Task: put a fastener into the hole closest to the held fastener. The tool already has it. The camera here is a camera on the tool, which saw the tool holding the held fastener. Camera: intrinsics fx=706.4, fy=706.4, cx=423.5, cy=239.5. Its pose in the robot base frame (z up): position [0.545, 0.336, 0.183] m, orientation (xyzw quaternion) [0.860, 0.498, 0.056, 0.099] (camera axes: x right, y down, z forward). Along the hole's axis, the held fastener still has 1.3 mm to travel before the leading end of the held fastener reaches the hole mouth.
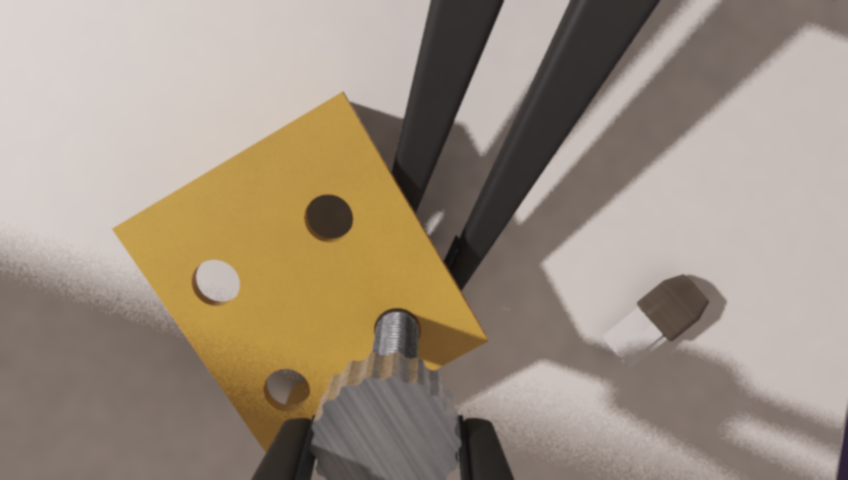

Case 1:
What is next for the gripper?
It's lined up and straight, so guide it straight in.
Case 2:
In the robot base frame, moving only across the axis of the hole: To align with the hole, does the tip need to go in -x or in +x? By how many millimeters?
0 mm
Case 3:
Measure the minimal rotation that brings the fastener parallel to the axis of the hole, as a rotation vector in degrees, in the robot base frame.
[0, 0, 0]
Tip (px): x=397, y=331
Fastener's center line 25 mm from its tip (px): x=393, y=368
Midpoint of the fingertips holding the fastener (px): x=388, y=430
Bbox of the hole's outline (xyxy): [373, 307, 420, 352]
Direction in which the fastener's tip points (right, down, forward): [0.00, -0.23, 0.97]
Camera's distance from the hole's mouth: 19.7 cm
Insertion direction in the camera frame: [0.00, -0.23, 0.97]
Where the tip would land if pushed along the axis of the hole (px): x=397, y=329
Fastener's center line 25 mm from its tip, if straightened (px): x=393, y=367
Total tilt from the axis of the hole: 0°
